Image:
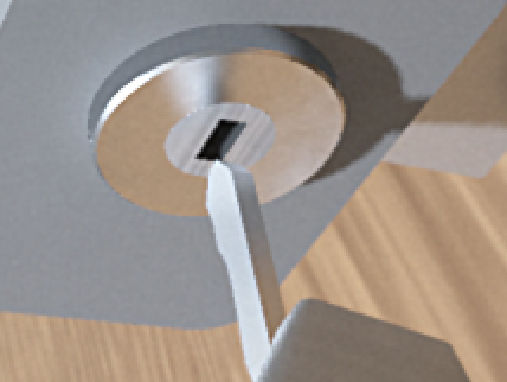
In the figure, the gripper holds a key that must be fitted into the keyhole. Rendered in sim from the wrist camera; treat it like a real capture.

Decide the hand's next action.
It's lined up and straight, so guide it straight in.
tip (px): (224, 167)
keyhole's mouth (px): (220, 140)
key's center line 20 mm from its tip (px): (259, 325)
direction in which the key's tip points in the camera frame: [-0.20, -0.86, 0.48]
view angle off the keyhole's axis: 52 degrees
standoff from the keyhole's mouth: 0.0037 m
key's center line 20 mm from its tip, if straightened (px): (259, 326)
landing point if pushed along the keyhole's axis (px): (217, 140)
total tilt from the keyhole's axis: 0 degrees
